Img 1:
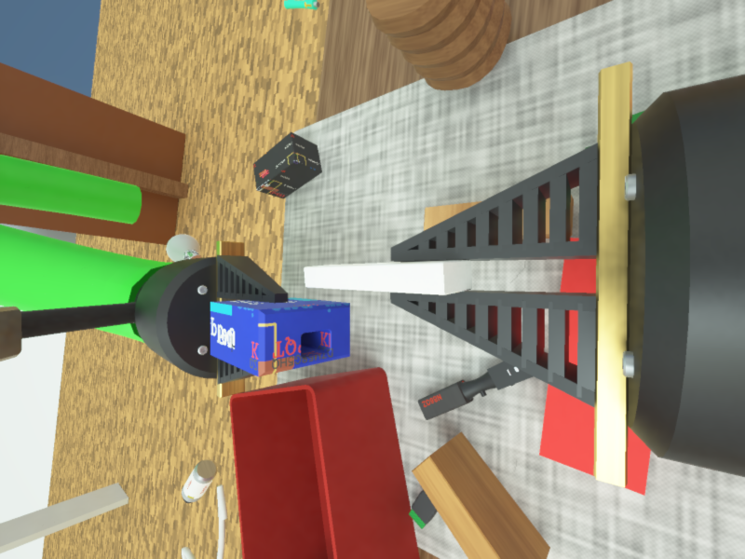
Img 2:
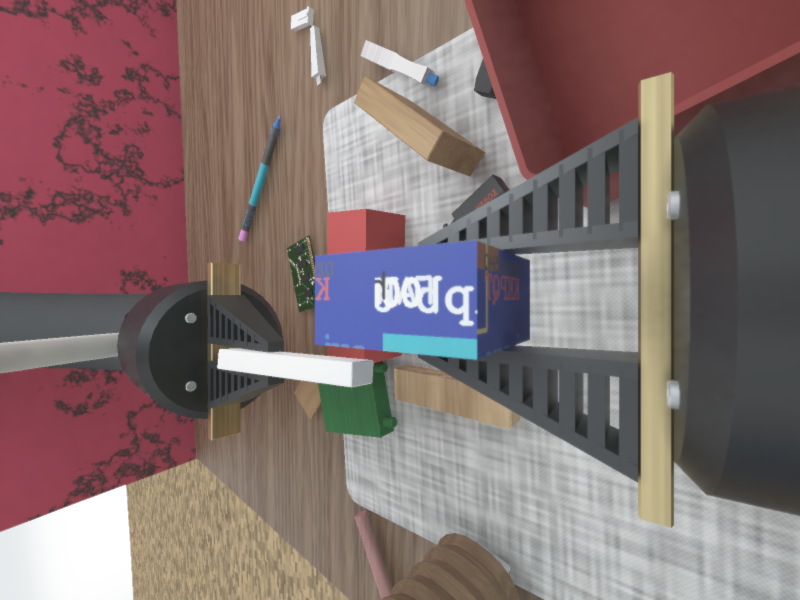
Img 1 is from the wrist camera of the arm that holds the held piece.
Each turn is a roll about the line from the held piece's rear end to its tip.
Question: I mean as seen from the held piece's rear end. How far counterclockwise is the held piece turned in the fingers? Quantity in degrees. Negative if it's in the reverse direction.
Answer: +5.3
